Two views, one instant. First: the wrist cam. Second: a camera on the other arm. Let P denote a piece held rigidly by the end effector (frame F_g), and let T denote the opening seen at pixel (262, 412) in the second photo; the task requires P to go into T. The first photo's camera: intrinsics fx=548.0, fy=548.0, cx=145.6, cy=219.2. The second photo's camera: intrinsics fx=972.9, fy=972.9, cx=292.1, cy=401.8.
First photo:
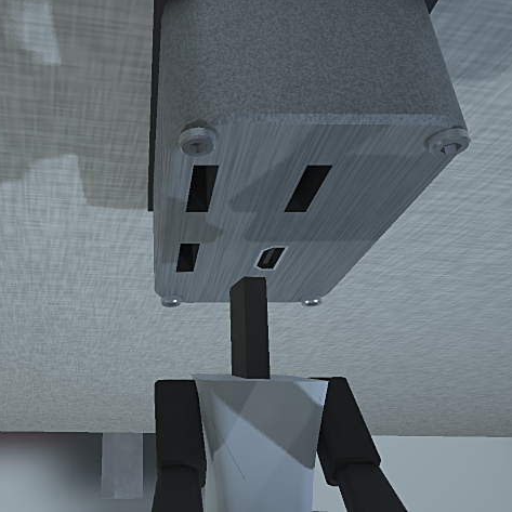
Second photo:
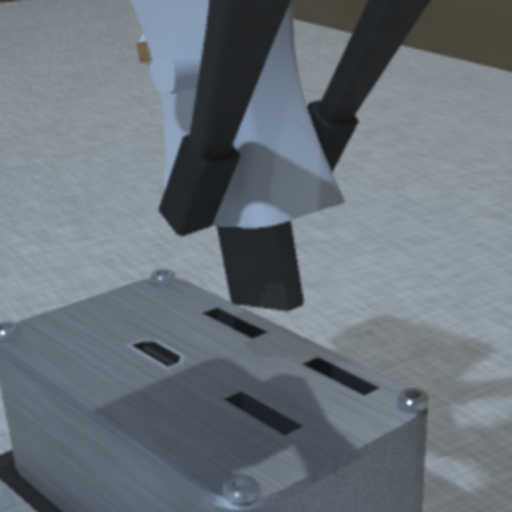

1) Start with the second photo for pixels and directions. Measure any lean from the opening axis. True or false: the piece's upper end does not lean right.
true
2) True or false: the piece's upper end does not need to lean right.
false
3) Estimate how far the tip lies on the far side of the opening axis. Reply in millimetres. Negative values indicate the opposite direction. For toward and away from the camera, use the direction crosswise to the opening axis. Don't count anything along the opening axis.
17
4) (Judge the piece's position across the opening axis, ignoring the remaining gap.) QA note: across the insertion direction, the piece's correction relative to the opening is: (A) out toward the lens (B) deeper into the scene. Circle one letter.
A
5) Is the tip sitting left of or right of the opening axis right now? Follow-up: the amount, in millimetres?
Right, 2 mm
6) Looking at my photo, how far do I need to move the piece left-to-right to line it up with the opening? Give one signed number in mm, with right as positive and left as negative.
-2 mm
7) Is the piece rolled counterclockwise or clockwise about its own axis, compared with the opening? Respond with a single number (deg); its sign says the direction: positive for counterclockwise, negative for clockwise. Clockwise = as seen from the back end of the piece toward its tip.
0.8
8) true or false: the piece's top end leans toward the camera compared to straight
false
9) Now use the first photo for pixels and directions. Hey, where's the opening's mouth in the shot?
(306, 190)
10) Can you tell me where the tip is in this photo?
(246, 282)
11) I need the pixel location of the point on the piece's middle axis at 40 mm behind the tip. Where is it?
(252, 485)
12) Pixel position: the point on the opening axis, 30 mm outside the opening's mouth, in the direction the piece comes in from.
(329, 331)
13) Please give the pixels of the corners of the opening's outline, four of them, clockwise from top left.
(307, 165), (333, 165), (305, 212), (283, 212)
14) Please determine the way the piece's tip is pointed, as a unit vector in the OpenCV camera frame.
[0.01, -0.97, 0.24]
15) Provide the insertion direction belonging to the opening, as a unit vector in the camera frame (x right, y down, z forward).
[-0.01, -0.89, 0.45]
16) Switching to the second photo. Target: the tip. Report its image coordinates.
(267, 305)
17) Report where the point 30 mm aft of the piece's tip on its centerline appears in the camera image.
(241, 159)
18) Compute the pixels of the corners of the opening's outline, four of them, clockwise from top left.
(222, 399), (241, 390), (303, 426), (284, 435)
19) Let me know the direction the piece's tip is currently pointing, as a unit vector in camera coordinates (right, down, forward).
[0.16, 0.93, 0.34]
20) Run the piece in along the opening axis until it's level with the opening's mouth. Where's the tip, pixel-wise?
(269, 372)
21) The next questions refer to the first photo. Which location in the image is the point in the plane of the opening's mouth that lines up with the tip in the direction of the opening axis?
(240, 216)
